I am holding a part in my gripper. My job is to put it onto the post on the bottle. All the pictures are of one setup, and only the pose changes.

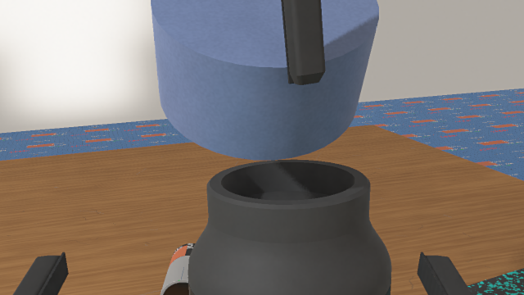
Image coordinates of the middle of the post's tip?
(287,179)

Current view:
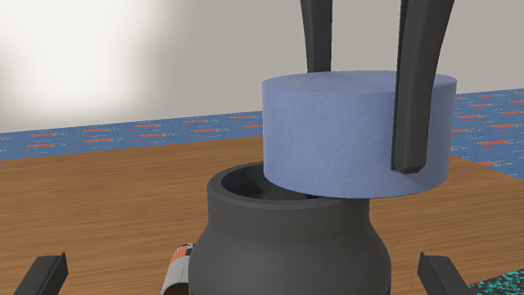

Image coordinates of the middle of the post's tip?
(287,179)

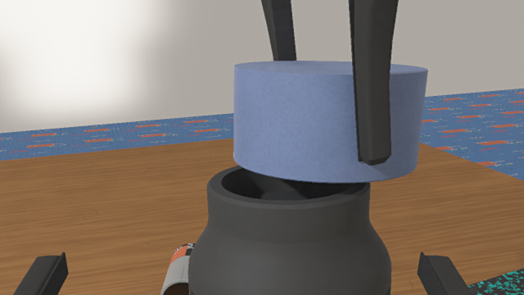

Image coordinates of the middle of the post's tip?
(287,179)

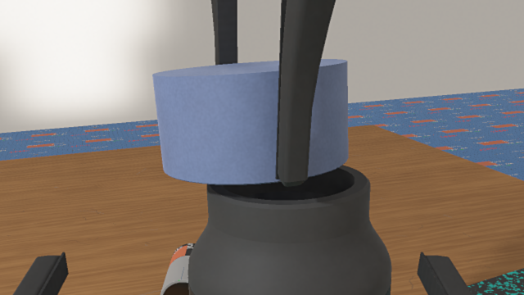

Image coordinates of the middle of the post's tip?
(287,179)

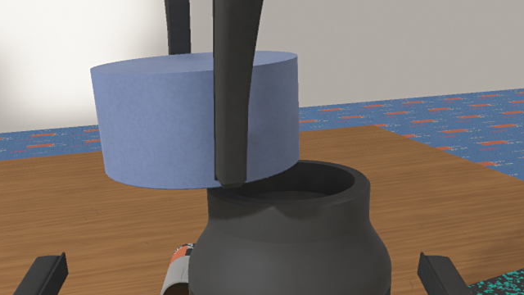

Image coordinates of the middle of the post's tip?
(287,179)

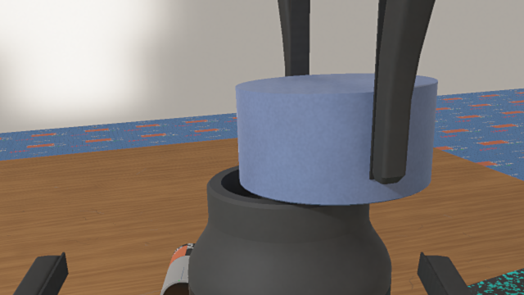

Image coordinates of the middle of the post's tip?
(287,179)

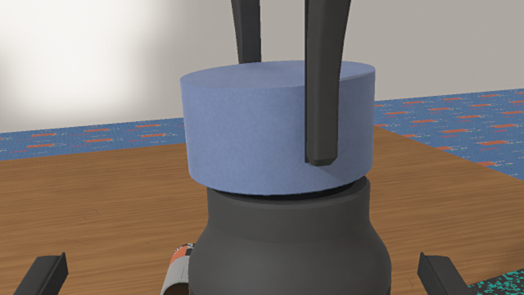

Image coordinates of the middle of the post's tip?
(287,179)

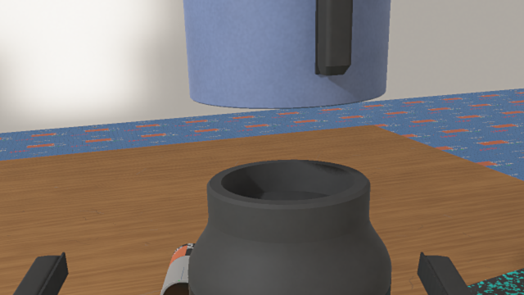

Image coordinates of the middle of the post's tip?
(287,179)
